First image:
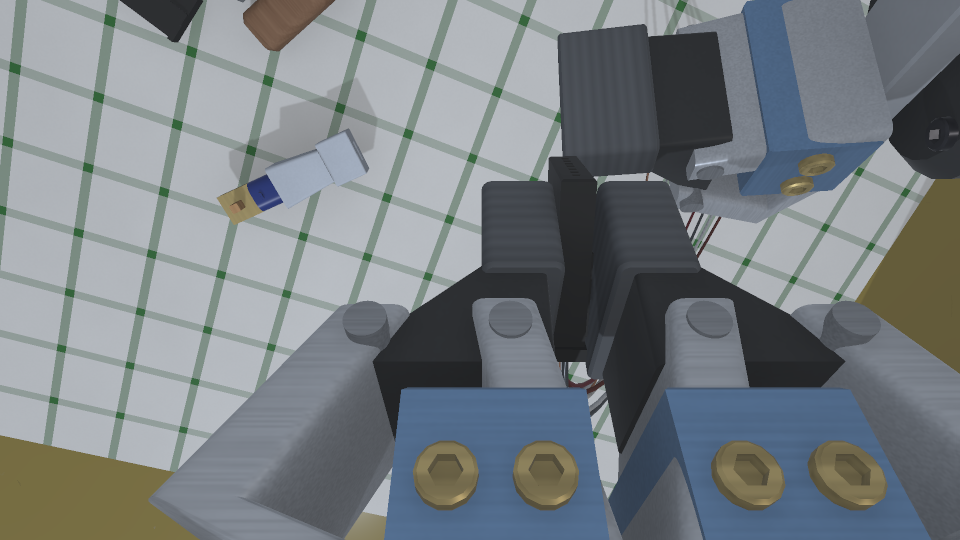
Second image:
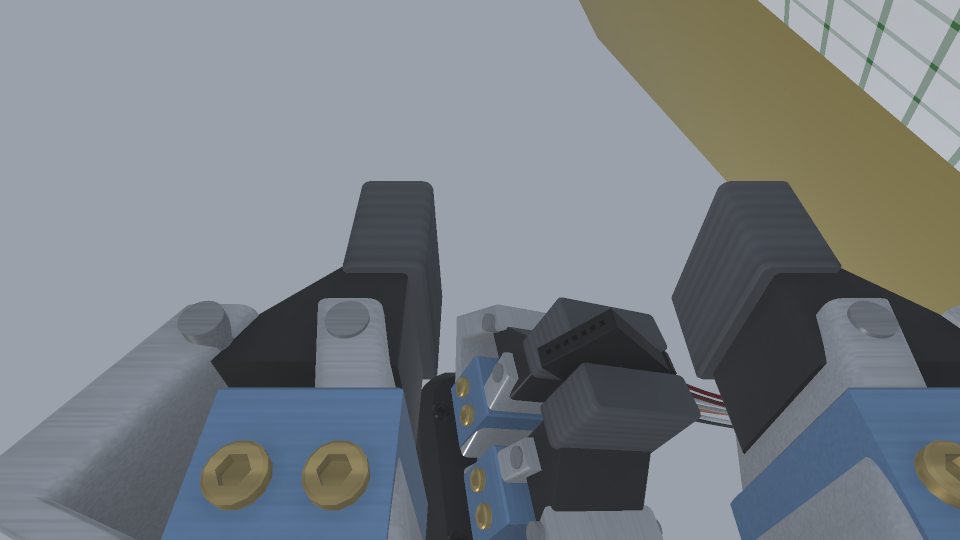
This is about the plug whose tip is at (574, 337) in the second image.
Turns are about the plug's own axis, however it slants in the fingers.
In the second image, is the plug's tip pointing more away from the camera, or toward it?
toward

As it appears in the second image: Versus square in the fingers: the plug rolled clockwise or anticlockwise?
clockwise

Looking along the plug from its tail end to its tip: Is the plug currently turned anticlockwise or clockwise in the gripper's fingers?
anticlockwise
